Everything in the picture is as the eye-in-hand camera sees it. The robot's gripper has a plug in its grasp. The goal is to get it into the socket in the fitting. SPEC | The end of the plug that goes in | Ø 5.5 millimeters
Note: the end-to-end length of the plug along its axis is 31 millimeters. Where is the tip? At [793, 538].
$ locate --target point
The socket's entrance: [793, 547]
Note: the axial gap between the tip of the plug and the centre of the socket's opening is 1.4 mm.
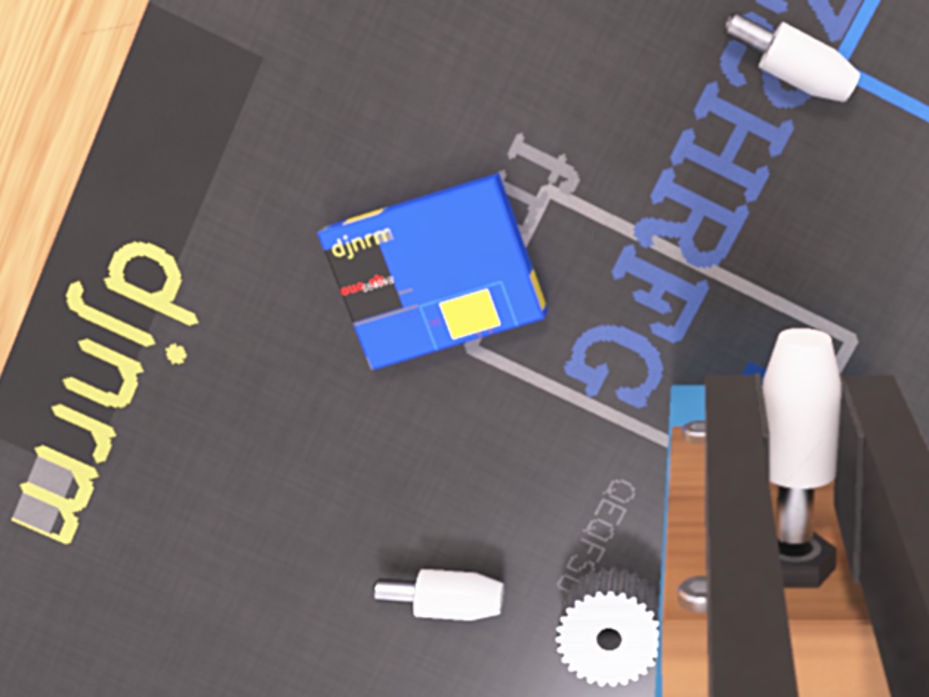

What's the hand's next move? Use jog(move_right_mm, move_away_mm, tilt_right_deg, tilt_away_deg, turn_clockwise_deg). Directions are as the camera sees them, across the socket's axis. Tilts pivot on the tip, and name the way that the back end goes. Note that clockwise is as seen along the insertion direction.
jog(0.1, 0.0, -2, 1, 0)
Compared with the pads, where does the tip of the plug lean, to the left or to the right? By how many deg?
2° left
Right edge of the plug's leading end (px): [806, 539]
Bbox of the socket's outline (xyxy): [774, 538, 813, 557]
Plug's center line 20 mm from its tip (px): [800, 412]
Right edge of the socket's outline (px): [813, 548]
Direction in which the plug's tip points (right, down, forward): [-0.03, 0.97, 0.25]
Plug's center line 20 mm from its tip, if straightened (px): [796, 411]
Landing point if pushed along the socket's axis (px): [793, 547]
